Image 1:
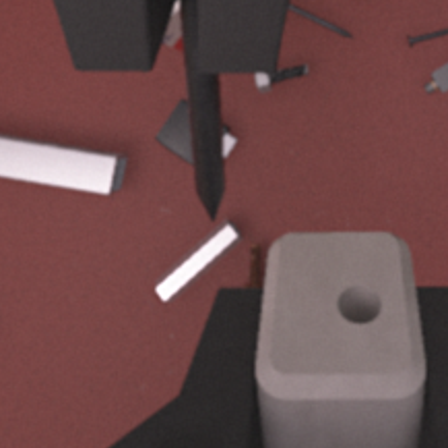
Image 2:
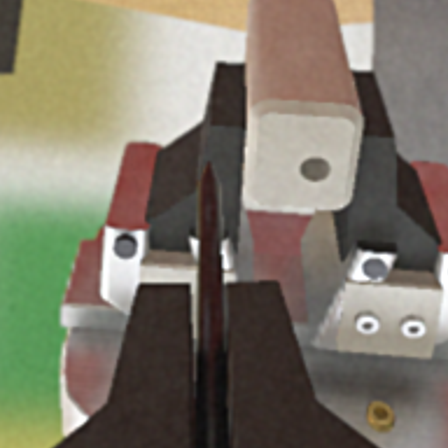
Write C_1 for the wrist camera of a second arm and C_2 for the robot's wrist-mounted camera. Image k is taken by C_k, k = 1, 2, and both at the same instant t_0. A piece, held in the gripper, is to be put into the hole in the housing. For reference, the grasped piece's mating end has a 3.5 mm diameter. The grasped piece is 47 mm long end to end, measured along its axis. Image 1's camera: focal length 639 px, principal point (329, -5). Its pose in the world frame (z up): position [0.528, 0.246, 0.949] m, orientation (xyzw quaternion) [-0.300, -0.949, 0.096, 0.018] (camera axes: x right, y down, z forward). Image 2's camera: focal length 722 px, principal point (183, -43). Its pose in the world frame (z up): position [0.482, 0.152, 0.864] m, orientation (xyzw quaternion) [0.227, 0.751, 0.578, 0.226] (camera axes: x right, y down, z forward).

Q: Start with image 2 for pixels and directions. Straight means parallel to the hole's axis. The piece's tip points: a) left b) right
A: a

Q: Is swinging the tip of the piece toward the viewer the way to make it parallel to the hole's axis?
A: no

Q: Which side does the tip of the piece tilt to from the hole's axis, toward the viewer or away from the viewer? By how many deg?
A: toward, 3.4°

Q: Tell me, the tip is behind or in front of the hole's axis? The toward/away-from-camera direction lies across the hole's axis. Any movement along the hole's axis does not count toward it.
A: in front

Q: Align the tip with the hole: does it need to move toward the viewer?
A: no

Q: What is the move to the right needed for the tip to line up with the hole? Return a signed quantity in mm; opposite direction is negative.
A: +17

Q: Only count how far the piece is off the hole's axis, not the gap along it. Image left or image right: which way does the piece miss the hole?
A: Image left
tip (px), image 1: (212, 219)
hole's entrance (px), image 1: (359, 304)
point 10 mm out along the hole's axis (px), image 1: (360, 241)
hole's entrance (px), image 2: (315, 169)
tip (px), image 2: (209, 161)
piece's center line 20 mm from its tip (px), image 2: (210, 272)
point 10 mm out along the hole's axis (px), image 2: (321, 214)
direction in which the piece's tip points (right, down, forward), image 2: [0.02, -0.46, 0.89]
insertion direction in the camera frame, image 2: [0.08, -0.41, 0.91]
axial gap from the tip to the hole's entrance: 7 mm
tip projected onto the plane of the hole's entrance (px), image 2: (211, 132)
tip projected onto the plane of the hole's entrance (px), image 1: (218, 262)

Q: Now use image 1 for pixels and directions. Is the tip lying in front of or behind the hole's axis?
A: behind

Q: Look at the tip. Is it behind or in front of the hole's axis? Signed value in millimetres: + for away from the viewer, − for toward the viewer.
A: +8
